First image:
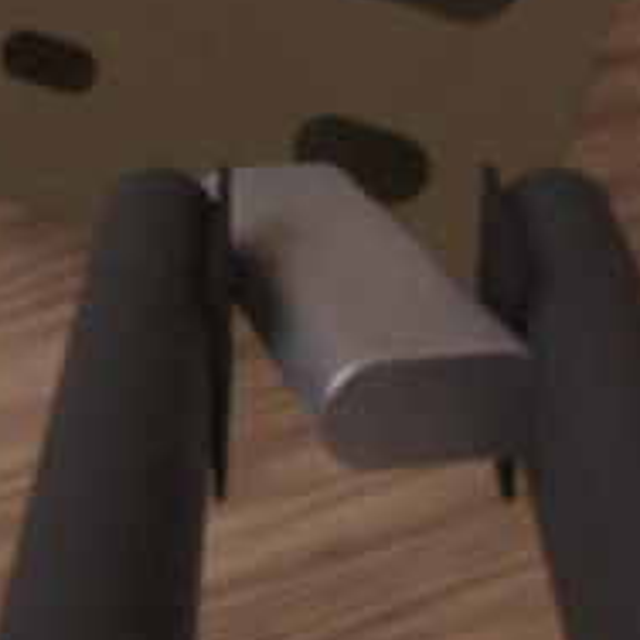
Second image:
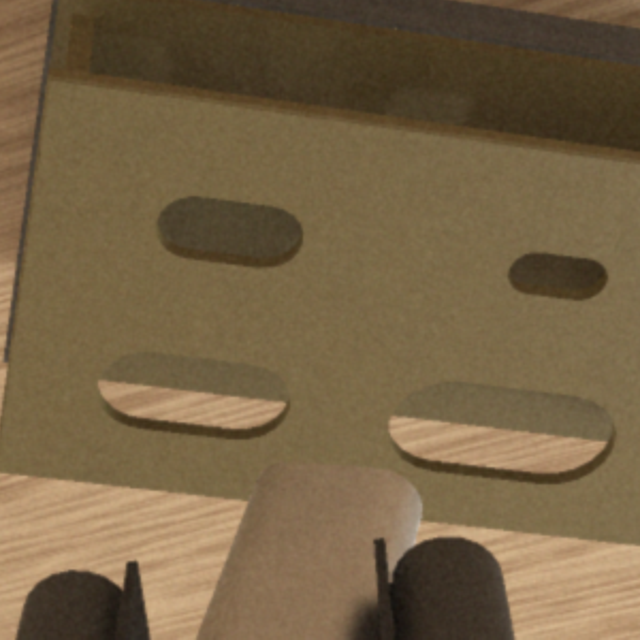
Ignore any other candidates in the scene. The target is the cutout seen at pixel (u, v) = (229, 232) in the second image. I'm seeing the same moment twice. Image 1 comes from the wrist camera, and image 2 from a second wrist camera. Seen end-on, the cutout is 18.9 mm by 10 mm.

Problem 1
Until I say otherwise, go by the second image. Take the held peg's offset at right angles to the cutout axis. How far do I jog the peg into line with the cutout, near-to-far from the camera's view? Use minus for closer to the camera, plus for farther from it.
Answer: -2.1 mm
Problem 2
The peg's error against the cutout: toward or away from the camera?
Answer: Away
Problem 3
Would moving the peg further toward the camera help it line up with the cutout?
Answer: Yes
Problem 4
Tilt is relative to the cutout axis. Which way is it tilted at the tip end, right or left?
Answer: right
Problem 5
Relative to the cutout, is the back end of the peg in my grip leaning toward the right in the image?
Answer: No
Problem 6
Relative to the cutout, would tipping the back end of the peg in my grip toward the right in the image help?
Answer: Yes
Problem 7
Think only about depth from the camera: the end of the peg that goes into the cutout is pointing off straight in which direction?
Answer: Away from the camera
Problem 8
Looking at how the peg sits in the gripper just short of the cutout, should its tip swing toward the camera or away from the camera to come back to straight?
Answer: Its tip should swing 4° toward the camera.
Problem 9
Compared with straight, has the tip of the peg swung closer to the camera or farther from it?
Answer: farther
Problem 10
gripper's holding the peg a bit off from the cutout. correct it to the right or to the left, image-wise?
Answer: to the left
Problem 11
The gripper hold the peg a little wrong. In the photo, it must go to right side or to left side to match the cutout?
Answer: Left side
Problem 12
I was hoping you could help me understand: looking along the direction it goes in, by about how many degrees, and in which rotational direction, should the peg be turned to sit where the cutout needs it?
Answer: 17° clockwise
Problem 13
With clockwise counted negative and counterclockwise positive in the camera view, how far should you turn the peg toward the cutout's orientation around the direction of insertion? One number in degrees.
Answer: -17°
